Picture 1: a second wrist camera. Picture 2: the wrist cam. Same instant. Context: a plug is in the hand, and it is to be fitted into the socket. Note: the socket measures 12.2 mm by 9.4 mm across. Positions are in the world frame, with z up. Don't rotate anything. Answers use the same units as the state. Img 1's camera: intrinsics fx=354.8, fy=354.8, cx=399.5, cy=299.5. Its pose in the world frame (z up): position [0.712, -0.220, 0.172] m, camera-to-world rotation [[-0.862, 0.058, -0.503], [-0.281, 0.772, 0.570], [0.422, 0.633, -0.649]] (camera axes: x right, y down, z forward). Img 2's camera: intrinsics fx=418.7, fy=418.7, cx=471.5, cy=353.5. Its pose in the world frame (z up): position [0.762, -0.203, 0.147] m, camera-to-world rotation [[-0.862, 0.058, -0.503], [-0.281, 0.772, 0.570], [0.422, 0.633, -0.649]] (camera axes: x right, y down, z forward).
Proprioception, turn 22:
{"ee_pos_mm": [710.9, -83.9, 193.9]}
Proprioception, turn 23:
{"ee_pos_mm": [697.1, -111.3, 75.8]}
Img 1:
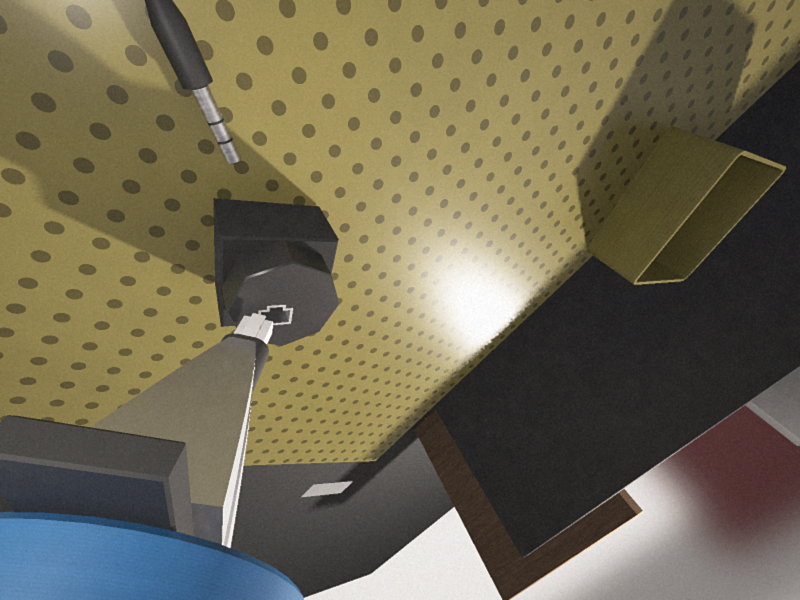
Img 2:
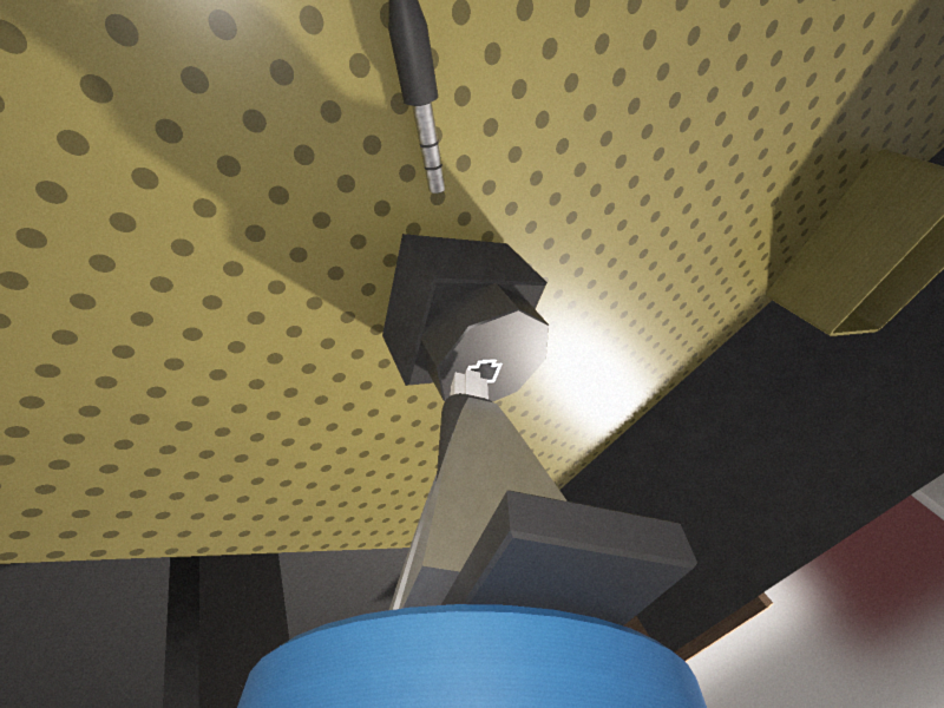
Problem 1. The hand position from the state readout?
[697.1, -111.3, 75.8]

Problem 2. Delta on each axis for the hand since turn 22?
[-13.8, -27.4, -118.1]

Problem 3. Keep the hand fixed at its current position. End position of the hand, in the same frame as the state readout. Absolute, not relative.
[697.1, -111.3, 75.8]

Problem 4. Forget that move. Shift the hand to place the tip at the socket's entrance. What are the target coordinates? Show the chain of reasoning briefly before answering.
Now at [697.1, -111.3, 75.8]
Move by [-7.6, 0.3, -3.9]
x: 697.1 - 7.6 = 689.5
y: -111.3 + 0.3 = -111.0
z: 75.8 - 3.9 = 71.9
Final answer: [689.5, -111.0, 71.9]
